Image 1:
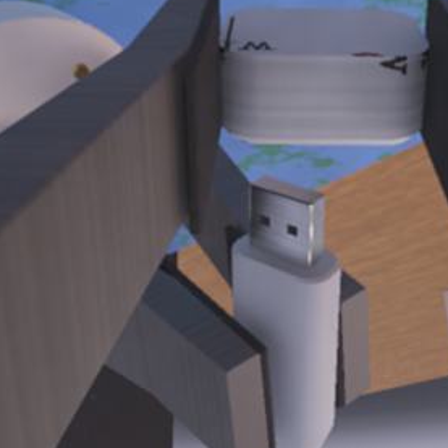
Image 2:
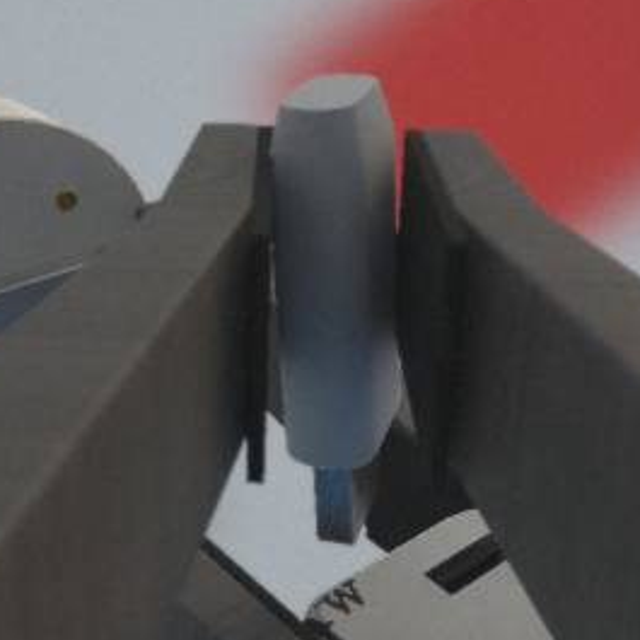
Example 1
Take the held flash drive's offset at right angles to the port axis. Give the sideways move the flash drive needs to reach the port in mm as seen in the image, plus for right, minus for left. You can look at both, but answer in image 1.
+10.2 mm

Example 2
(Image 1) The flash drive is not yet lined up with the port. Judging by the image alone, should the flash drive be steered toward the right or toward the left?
Toward the right

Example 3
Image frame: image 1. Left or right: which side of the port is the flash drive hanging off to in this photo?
left

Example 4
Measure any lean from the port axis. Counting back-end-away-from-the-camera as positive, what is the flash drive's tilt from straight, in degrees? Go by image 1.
-2.4 degrees

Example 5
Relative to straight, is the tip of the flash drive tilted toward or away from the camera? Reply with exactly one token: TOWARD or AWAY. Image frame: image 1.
AWAY

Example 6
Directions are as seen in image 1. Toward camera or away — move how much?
10.6 mm away from the camera.

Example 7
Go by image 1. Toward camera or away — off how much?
10.6 mm toward the camera.
